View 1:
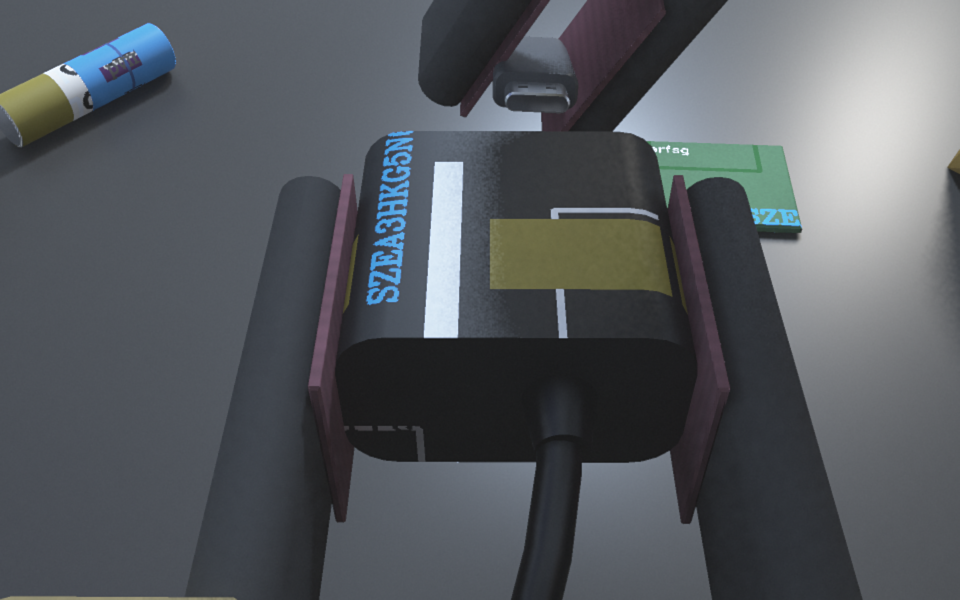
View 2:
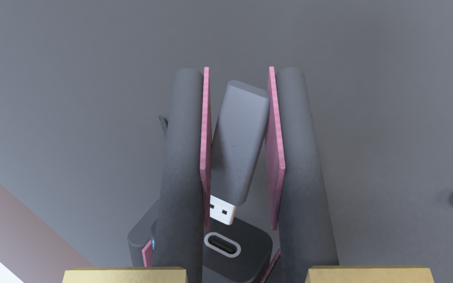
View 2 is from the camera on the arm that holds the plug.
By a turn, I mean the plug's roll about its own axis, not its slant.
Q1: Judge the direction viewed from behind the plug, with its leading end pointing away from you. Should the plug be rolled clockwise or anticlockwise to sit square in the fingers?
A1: anticlockwise
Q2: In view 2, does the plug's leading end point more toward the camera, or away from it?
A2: away
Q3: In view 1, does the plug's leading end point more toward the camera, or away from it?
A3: toward
